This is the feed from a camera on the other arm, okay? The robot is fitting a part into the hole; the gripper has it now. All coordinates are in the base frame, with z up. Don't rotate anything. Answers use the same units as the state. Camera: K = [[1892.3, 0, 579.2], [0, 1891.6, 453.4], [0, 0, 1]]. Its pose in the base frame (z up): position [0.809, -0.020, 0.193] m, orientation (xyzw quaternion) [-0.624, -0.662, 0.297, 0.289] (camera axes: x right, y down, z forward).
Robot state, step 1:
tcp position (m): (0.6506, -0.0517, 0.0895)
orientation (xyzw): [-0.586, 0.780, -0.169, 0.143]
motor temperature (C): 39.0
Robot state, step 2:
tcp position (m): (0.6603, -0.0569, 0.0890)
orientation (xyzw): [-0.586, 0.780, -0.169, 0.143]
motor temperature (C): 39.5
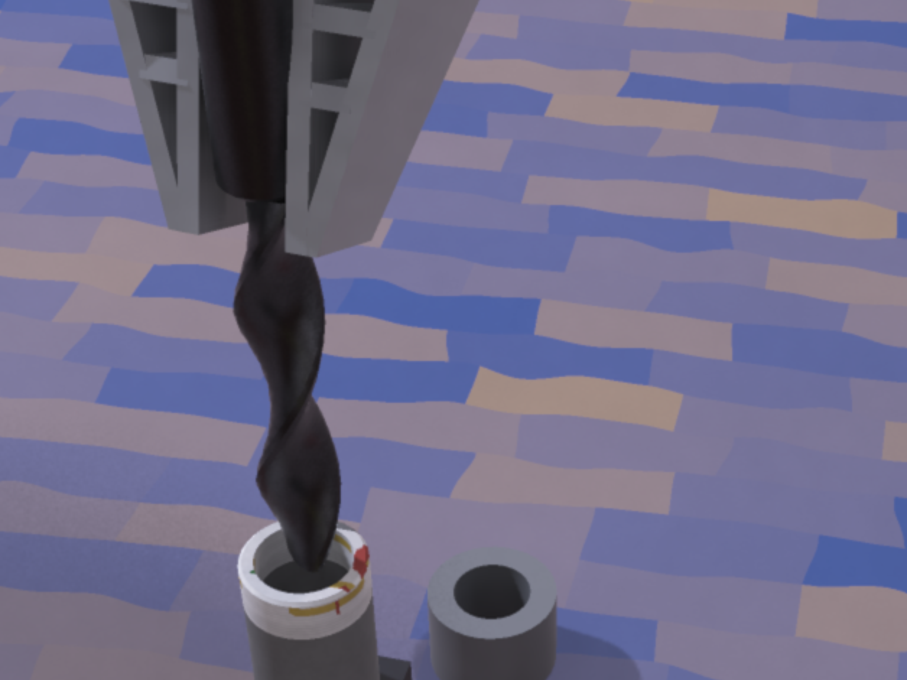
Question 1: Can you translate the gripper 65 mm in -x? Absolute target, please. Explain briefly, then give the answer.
Now at (0.6603, -0.0569, 0.0890)
Move by (-0.0650, 0.0000, 0.0000)
x: 0.6603 - 0.0650 = 0.5953
y: -0.0569 + 0.0000 = -0.0569
z: 0.0890 + 0.0000 = 0.0890
Answer: (0.5953, -0.0569, 0.0890)

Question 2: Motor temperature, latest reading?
39.5 C

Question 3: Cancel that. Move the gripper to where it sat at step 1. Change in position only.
(-0.0097, 0.0052, 0.0005)

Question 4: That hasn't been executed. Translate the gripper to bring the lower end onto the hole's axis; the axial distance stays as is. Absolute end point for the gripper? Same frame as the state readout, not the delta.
(0.6611, -0.0571, 0.0890)
